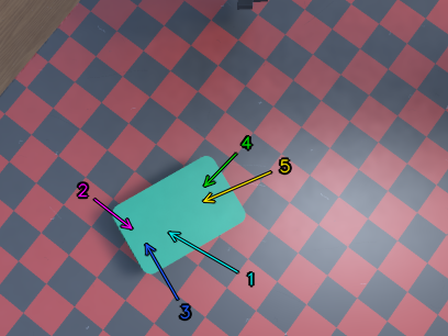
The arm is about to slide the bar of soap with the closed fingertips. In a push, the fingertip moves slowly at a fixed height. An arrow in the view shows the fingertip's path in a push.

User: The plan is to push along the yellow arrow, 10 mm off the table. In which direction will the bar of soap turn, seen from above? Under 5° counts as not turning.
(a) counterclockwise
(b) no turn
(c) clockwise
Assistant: b
